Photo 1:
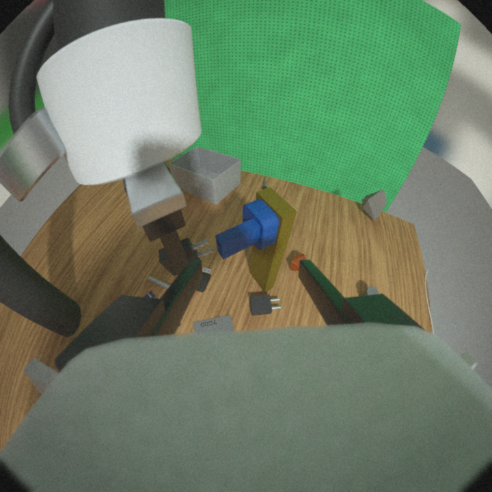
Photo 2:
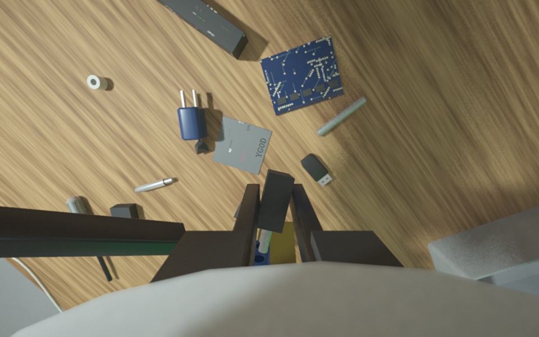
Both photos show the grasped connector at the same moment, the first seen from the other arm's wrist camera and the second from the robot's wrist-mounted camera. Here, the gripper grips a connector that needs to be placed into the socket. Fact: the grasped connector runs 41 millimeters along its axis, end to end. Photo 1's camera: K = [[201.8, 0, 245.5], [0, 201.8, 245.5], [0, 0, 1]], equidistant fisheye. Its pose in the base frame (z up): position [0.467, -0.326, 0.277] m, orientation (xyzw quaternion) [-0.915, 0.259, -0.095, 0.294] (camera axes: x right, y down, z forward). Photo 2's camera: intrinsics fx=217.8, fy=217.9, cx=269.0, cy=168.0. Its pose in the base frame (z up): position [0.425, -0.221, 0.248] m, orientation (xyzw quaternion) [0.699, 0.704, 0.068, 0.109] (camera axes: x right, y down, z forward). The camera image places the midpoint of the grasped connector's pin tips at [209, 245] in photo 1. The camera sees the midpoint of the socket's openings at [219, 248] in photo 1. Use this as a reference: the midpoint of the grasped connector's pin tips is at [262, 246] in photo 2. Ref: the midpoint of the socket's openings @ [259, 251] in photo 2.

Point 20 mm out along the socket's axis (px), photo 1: [197, 258]
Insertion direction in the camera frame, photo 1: [0.85, -0.42, 0.33]
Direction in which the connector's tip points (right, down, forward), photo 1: [0.93, -0.37, 0.05]
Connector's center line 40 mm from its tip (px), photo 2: [279, 175]
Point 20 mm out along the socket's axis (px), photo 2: [259, 219]
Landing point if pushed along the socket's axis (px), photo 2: [263, 256]
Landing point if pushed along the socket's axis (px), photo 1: [217, 242]
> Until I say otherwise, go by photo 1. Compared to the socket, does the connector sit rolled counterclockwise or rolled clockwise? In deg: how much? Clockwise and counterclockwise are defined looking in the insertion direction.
Counterclockwise, 3°
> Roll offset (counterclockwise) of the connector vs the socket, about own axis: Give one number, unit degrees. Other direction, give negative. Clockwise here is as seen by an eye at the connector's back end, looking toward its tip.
+3
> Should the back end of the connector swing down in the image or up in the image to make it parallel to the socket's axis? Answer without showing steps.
Down
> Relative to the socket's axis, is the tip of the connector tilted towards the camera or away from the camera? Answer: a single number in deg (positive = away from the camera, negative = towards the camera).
-17
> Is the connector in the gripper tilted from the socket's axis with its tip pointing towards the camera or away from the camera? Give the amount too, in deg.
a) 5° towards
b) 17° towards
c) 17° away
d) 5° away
b
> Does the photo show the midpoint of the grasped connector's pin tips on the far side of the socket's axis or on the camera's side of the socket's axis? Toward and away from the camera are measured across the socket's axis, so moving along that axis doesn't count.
Camera's side
